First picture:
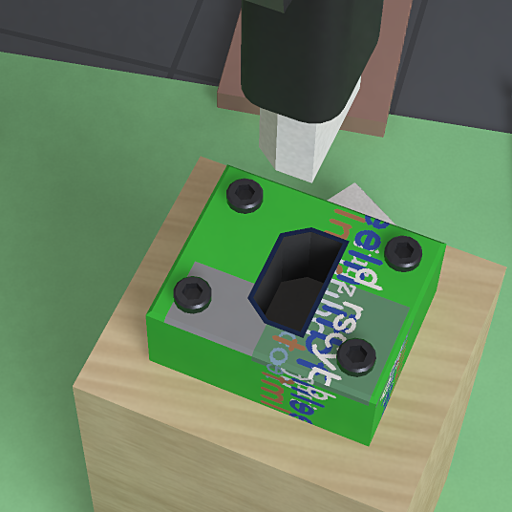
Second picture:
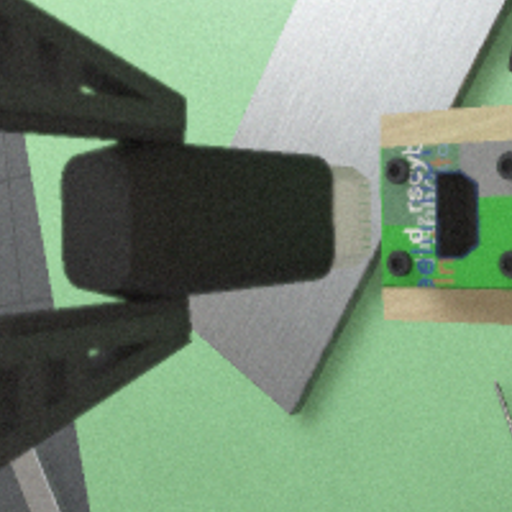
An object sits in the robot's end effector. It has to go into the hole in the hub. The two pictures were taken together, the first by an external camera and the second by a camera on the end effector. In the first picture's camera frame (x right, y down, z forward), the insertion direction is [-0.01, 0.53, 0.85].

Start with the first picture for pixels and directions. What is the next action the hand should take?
It's lined up and straight, so slide it straight in.
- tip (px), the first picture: (306, 125)
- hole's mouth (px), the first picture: (295, 277)
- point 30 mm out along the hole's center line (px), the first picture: (303, 165)
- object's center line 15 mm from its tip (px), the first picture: (310, 54)
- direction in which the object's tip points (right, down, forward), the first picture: [-0.01, 0.53, 0.85]
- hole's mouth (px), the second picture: (456, 214)
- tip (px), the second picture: (350, 217)
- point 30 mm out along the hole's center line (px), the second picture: (379, 216)
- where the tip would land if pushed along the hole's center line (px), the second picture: (457, 215)
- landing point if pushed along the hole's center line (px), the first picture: (295, 276)
